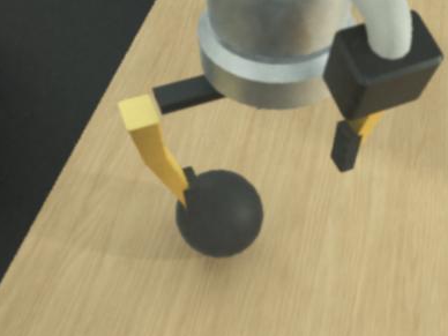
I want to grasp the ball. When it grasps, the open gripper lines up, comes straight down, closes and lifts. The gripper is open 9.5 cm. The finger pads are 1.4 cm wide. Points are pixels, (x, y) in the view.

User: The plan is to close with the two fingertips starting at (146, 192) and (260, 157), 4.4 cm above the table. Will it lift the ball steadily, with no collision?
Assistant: No.
